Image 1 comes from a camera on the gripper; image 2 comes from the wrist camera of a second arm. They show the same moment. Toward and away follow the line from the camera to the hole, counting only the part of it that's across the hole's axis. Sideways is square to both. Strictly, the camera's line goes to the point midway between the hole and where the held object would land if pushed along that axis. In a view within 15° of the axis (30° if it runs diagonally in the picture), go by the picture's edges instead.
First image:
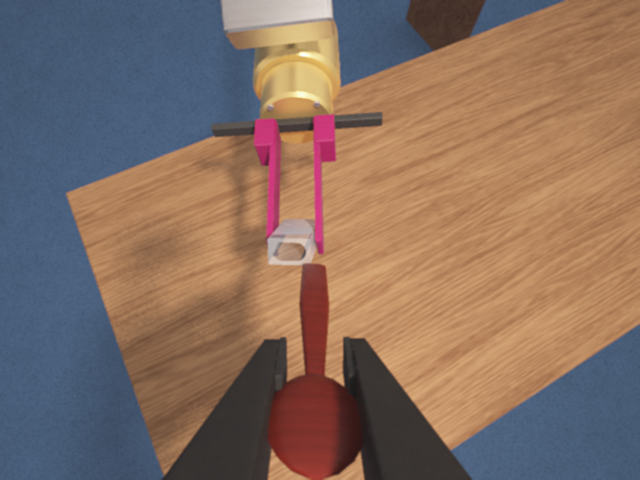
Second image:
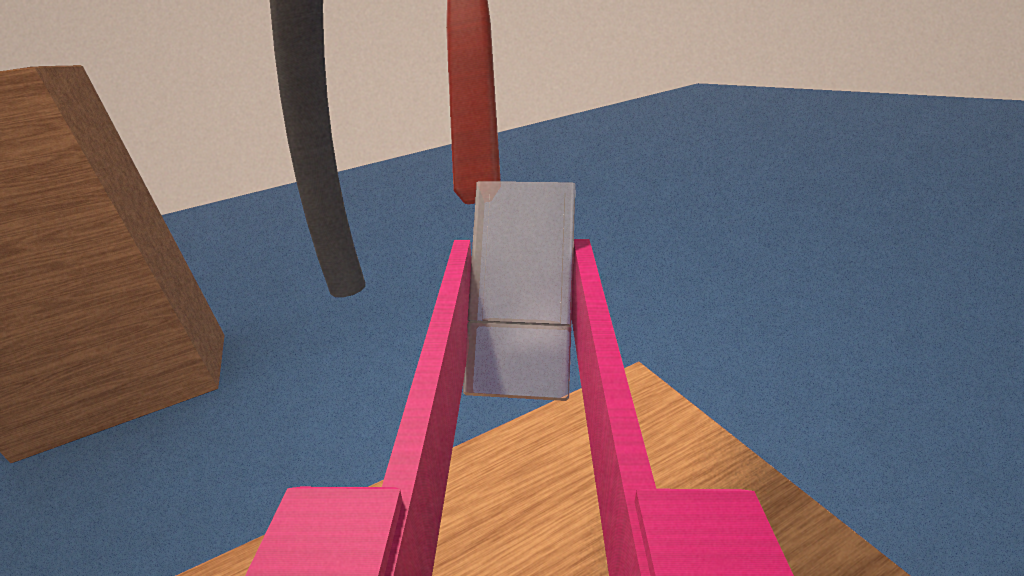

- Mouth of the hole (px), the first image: [289, 251]
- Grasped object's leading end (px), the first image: [314, 265]
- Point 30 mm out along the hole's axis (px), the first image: [279, 268]
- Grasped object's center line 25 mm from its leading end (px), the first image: [314, 280]
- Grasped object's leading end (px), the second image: [477, 201]
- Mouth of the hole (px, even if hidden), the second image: [527, 193]
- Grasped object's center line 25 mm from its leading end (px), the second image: [473, 122]
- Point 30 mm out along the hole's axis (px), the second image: [532, 93]
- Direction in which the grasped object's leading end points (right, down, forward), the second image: [0.06, 0.98, -0.17]
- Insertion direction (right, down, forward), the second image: [-0.05, 0.98, -0.17]
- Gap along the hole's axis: 0.6 mm
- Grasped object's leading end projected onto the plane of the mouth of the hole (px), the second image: [477, 203]
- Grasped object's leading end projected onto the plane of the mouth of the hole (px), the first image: [314, 265]
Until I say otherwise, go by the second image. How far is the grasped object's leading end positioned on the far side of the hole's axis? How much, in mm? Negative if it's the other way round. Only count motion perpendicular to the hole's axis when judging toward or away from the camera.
+10.2
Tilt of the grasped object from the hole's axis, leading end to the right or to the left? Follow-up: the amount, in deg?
7° right
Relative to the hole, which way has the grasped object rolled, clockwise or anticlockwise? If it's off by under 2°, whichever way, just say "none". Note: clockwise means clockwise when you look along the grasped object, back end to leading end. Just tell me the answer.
Clockwise
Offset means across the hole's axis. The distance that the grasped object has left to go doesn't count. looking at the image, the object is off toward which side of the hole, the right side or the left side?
the left side
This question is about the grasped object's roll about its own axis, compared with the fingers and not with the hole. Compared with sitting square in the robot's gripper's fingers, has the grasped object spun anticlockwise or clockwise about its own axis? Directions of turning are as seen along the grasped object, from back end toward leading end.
Clockwise
